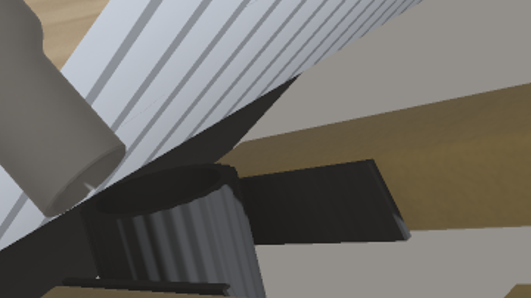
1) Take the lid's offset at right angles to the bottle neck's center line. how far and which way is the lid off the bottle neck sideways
6 mm right
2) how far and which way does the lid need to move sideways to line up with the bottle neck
6 mm left
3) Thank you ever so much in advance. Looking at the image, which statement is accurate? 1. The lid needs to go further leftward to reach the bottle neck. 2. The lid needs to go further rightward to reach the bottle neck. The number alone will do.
1
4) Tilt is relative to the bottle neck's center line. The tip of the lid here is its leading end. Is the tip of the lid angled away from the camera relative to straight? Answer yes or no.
no
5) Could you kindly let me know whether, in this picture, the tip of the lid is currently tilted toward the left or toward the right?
The tip is tilted toward the right.
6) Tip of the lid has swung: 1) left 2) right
2
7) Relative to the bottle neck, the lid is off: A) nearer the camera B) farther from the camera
A
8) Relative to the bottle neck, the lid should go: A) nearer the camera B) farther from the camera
B
